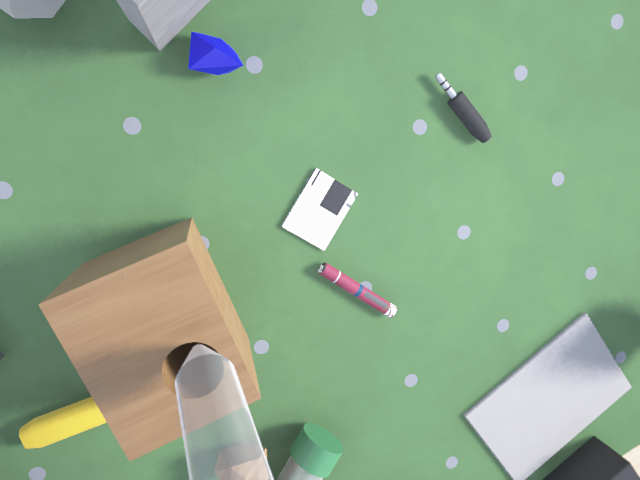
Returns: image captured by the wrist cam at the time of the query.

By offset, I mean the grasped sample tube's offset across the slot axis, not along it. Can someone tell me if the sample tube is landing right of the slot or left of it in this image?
It's landing right of it.

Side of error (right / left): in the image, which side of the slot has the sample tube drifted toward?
Right

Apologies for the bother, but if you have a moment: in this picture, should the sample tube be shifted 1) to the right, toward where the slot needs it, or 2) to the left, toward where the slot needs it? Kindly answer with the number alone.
2

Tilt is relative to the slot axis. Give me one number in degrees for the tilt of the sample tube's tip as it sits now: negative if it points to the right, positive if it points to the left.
+9.4°

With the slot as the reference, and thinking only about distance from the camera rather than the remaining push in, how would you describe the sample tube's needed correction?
Further from the camera

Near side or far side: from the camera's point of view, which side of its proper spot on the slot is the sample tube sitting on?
Near side

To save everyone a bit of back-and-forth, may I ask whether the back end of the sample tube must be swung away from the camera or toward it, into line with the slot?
Toward

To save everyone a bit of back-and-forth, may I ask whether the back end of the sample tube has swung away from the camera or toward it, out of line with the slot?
Away
